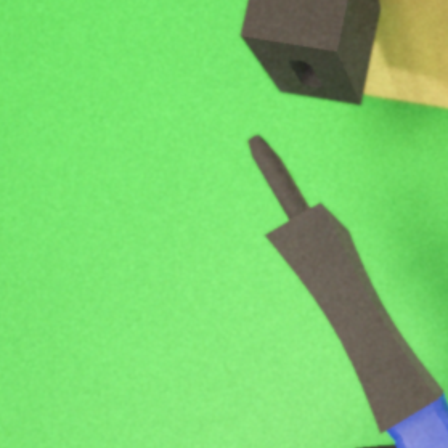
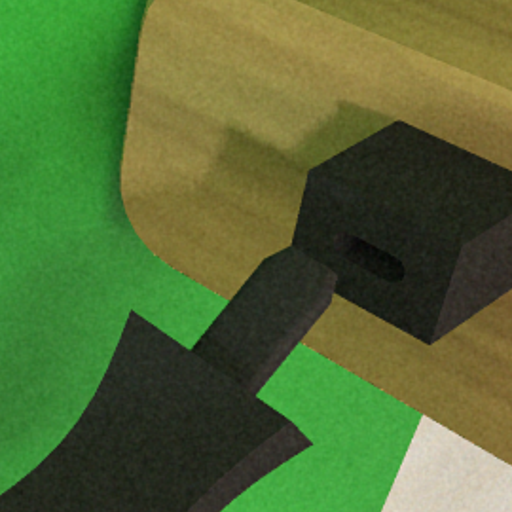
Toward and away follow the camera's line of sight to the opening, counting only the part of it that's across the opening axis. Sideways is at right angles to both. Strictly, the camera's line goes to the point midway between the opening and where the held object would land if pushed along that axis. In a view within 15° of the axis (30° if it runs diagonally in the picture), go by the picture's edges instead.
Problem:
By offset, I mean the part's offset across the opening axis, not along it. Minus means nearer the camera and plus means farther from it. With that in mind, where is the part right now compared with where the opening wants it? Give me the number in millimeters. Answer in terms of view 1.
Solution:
+1.1 mm
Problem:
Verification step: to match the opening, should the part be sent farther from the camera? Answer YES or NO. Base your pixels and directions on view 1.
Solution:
NO
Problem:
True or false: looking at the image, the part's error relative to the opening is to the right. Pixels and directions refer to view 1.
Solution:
False
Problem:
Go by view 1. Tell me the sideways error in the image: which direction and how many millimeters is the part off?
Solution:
Left, 3.0 mm
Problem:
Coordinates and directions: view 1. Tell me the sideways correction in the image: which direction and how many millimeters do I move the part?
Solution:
Right, 3.0 mm
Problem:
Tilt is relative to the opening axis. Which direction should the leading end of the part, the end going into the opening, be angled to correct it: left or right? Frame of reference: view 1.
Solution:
right
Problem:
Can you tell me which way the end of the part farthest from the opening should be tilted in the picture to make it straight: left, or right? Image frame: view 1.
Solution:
Left
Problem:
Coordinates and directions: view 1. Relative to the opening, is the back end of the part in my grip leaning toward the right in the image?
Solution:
Yes
